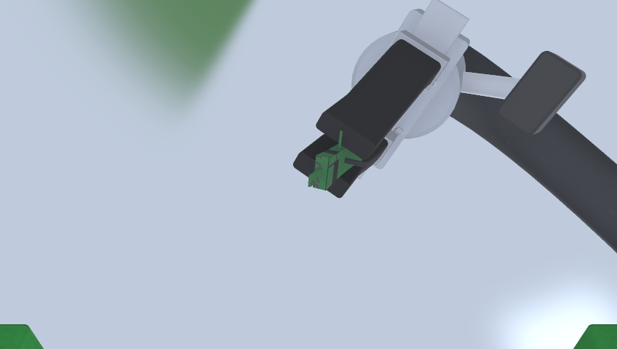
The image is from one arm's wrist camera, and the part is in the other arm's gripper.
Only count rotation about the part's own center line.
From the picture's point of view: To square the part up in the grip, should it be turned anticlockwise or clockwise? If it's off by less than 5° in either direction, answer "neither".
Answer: Clockwise

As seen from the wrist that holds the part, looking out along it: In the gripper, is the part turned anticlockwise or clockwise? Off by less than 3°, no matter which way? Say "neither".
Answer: Clockwise
